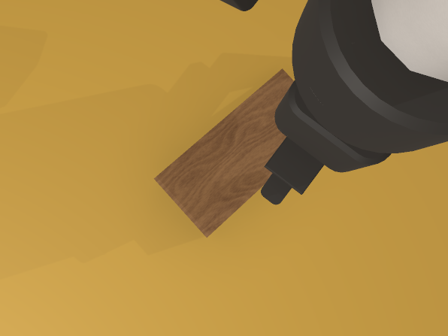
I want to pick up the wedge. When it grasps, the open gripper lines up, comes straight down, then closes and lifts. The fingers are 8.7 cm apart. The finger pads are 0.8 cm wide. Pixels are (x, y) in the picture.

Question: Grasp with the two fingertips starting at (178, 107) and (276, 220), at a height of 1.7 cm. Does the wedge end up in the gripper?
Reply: Yes.
